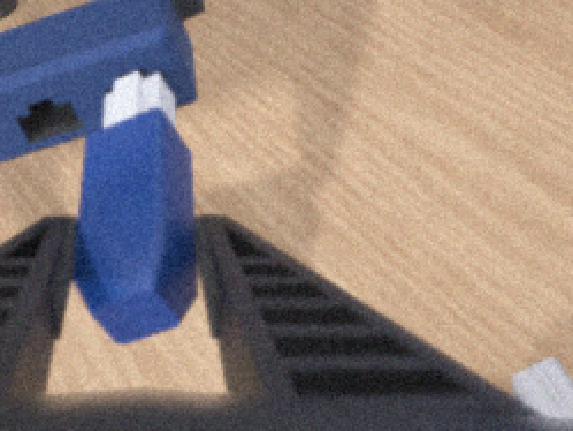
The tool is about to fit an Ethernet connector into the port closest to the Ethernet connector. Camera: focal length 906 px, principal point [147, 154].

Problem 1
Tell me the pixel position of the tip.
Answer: [139, 96]

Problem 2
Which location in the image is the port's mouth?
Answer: [140, 94]

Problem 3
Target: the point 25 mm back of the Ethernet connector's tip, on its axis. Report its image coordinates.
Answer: [138, 183]

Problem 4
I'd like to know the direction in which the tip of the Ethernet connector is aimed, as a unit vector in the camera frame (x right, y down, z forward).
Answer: [0.01, -0.65, 0.76]

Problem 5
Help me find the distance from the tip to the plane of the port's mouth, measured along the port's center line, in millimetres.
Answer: 3 mm

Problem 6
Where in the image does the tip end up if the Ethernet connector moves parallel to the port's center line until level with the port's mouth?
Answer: [139, 87]

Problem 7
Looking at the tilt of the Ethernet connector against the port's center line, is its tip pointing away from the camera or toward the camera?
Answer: Toward

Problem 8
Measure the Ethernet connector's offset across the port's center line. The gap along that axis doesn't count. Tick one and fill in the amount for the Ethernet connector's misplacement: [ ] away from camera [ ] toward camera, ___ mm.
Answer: Toward camera, 2 mm

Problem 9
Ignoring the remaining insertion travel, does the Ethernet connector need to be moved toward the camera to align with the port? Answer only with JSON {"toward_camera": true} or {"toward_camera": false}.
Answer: {"toward_camera": false}

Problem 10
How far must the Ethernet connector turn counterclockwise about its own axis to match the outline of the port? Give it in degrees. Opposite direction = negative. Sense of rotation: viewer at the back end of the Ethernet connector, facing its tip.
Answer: -8

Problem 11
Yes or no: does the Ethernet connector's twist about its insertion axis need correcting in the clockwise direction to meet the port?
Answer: Yes
